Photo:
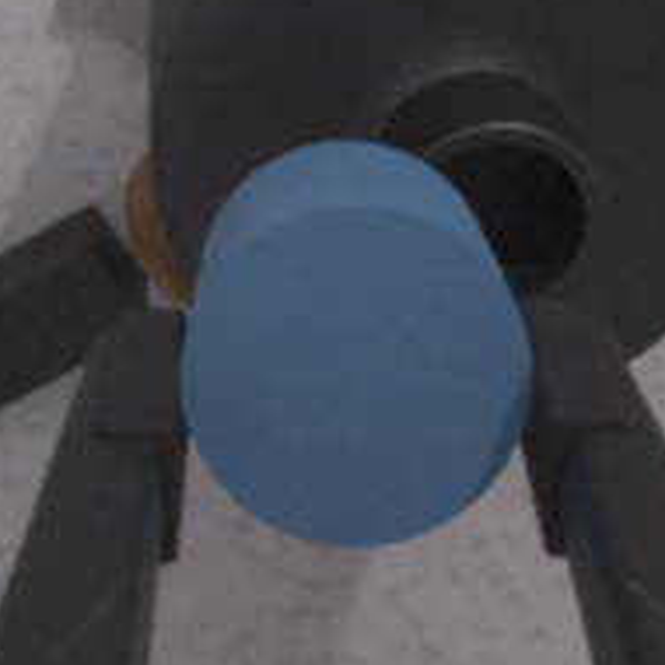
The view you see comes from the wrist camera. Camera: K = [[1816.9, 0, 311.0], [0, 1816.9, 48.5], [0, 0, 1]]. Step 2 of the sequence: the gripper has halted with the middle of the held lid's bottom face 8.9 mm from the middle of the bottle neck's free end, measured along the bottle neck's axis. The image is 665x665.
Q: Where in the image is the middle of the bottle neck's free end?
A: (497, 225)
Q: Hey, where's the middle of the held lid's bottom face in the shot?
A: (344, 283)
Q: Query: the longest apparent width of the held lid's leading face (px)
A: 290
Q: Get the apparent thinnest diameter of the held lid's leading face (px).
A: 281
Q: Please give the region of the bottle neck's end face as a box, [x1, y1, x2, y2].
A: [392, 129, 601, 317]
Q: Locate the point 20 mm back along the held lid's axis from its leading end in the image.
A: (351, 340)
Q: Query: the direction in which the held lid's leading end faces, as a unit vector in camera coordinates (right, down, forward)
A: [-0.01, -0.12, 0.99]
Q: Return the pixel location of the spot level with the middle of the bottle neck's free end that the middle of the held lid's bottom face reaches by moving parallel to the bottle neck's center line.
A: (336, 241)
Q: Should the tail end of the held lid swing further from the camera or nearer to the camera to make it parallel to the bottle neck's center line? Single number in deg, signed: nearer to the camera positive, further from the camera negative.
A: -16
